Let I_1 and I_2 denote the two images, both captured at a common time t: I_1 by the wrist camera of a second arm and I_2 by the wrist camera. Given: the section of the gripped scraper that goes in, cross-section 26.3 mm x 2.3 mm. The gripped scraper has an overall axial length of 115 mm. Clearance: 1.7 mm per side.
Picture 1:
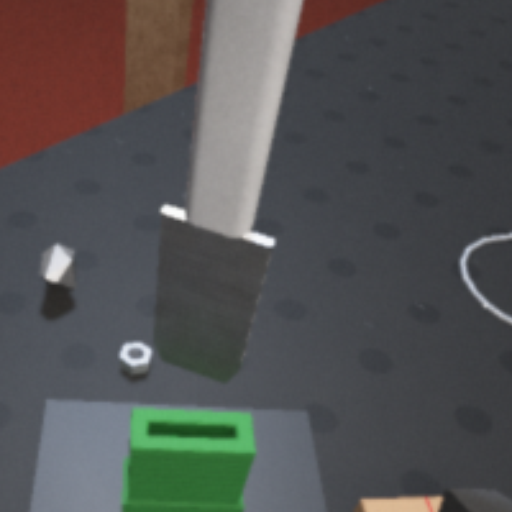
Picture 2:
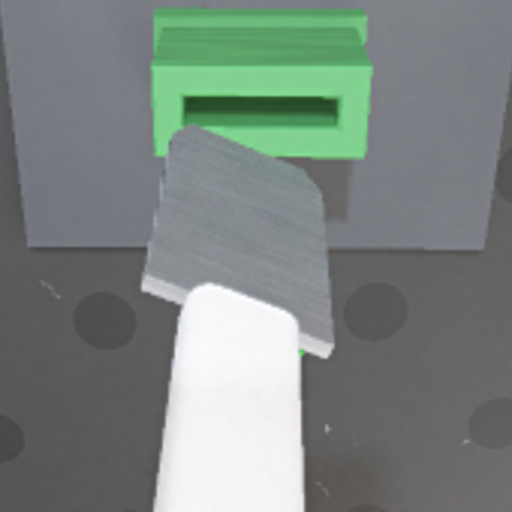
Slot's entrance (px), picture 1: (192, 429)
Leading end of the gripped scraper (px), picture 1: (193, 370)
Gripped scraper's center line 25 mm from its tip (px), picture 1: (203, 313)
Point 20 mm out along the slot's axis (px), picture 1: (199, 390)
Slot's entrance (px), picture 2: (260, 113)
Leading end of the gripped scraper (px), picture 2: (247, 149)
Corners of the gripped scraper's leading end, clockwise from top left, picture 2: (192, 123), (303, 169), (300, 175), (189, 129)
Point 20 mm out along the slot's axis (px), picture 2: (261, 146)
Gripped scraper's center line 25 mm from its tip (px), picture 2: (243, 217)
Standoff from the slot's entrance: 27 mm
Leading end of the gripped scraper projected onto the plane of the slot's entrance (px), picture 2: (247, 104)
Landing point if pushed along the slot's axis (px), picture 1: (184, 425)
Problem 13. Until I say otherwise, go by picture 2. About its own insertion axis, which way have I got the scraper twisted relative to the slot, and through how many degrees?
Clockwise, through 22 degrees.
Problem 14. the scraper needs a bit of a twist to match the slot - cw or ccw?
ccw
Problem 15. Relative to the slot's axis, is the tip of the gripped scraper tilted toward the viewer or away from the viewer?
Toward
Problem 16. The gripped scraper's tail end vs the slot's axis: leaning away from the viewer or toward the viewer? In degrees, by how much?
5° away
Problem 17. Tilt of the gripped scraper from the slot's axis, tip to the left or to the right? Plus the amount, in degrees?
1° right
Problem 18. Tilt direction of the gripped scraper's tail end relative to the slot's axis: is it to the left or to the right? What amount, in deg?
1° left
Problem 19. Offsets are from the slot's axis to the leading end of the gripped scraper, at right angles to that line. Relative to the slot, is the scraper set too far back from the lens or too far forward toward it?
Too far forward toward the lens, 2 mm.
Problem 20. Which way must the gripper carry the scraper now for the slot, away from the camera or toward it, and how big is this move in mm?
Away from the camera, 2 mm.
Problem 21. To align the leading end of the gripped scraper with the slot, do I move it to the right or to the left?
Right
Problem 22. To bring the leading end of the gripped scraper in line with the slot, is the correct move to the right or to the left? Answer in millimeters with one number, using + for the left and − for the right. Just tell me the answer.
-3
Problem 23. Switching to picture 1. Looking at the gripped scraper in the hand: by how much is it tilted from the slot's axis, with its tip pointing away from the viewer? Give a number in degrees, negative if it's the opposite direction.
5
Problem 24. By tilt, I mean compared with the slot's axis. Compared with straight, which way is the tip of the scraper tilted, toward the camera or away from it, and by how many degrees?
Away from the camera, 5°
